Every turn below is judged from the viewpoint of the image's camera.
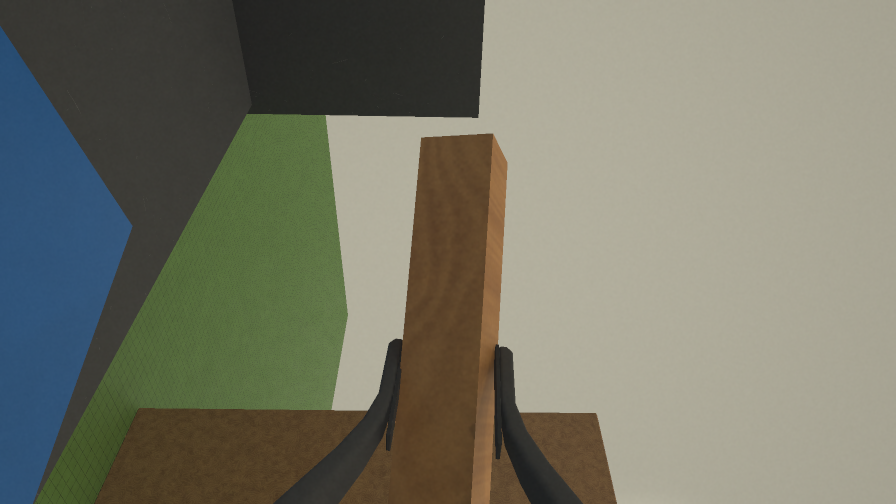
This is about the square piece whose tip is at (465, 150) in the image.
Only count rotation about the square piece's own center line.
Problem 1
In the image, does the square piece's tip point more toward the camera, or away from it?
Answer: away
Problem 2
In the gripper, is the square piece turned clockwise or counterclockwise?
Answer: counterclockwise
